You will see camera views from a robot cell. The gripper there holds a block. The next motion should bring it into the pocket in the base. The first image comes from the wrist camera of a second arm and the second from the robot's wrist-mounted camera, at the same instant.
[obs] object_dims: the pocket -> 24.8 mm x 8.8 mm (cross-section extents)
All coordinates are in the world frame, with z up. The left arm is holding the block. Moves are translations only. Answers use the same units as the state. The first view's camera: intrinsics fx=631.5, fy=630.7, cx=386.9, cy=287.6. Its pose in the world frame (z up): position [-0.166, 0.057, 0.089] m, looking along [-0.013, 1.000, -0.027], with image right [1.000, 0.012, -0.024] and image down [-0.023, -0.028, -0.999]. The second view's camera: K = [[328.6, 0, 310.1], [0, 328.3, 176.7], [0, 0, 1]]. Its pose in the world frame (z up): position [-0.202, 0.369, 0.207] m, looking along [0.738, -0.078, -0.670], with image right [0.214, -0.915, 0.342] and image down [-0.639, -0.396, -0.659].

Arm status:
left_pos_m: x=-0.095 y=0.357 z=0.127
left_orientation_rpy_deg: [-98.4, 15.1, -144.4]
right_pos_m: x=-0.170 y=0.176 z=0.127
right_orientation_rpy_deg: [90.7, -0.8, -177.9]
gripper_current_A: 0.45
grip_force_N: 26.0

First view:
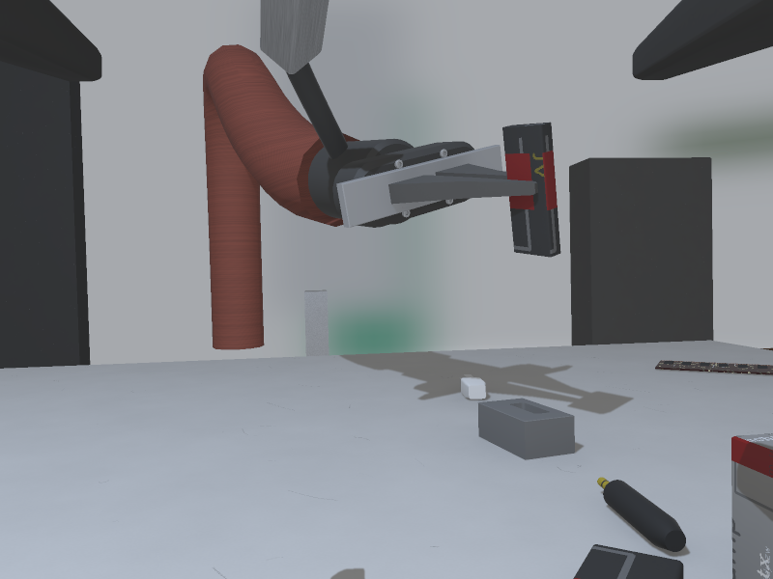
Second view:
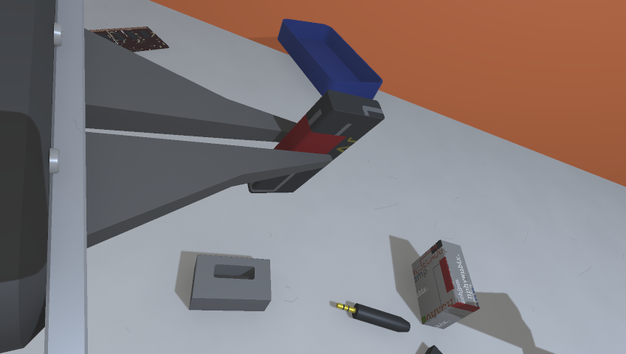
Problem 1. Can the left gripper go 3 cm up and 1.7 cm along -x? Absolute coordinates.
x=-0.112 y=0.357 z=0.157
